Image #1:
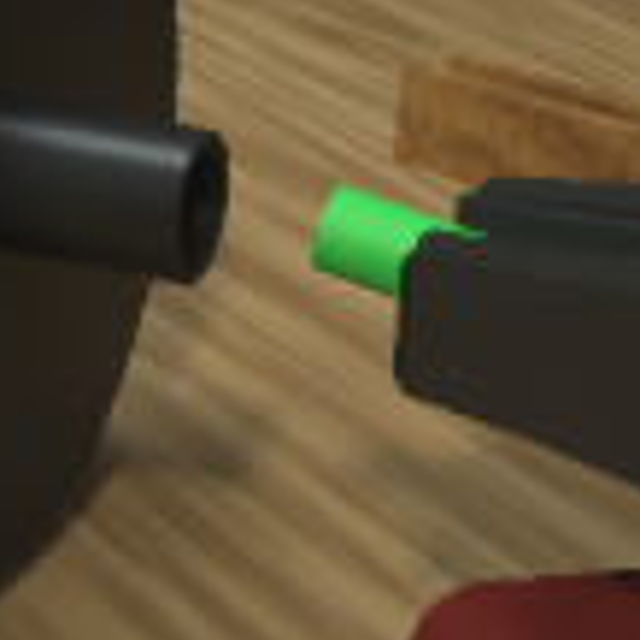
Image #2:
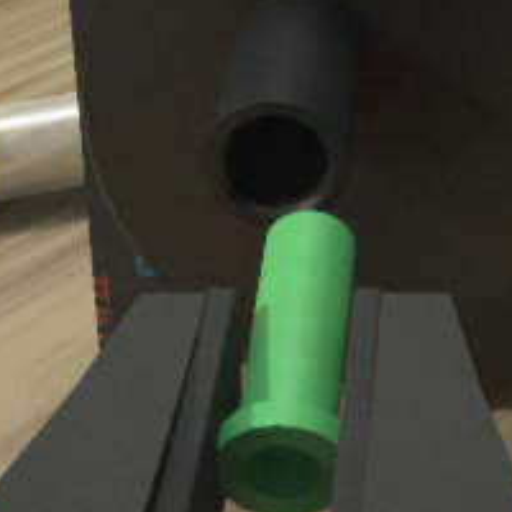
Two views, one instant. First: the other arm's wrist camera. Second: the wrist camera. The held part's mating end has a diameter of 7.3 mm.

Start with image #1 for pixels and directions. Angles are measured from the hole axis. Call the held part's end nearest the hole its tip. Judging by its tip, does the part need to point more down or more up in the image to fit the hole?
down
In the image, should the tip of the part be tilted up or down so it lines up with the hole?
down
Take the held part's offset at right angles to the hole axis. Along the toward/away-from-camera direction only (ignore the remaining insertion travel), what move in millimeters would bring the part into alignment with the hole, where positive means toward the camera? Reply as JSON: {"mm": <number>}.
{"mm": 4.1}
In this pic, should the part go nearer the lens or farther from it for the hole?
Nearer
